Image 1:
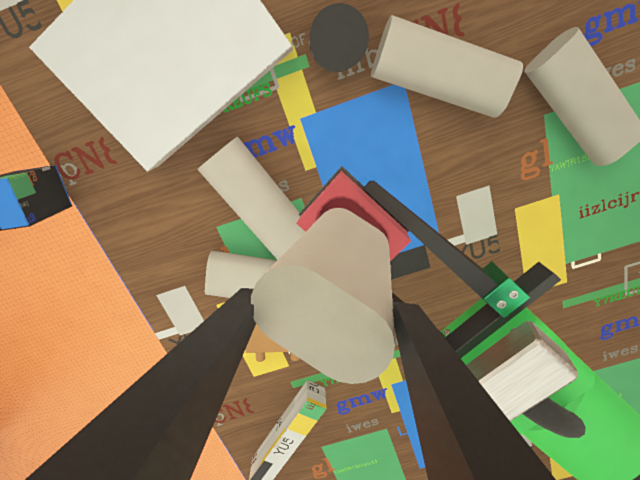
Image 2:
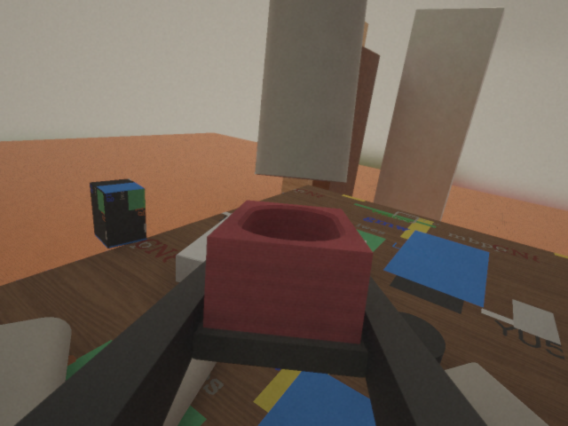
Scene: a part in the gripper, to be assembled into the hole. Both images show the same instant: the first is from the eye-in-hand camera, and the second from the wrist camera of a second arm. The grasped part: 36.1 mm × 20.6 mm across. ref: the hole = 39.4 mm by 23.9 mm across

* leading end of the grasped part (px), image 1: x=352, y=238
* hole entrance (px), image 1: x=353, y=232
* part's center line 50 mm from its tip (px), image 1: x=340, y=272
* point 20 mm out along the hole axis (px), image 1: x=352, y=244
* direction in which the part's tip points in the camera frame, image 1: [0.17, -0.23, 0.96]
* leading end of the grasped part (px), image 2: x=296, y=178
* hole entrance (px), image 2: x=292, y=219
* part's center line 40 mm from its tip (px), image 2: x=312, y=15
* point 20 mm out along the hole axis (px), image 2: x=299, y=142
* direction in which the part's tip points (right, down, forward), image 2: [-0.10, 0.99, 0.10]
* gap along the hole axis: 11 mm
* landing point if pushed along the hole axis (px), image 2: x=292, y=219
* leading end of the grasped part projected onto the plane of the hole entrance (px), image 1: x=353, y=232

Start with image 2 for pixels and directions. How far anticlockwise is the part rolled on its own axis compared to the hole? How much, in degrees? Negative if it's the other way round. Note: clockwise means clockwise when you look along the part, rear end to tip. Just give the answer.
10

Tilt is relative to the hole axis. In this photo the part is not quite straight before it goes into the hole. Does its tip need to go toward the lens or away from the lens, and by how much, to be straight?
Away from the lens, 5°

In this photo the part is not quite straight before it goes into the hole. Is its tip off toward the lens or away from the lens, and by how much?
Toward the lens, 5°

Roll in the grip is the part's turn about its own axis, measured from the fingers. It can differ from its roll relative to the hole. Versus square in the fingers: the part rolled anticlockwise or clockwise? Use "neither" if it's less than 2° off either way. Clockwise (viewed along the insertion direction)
clockwise

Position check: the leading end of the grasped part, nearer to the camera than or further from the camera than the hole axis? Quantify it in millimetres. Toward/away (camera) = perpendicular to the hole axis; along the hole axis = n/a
0 mm

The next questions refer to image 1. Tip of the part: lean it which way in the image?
Left

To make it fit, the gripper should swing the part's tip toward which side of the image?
Left
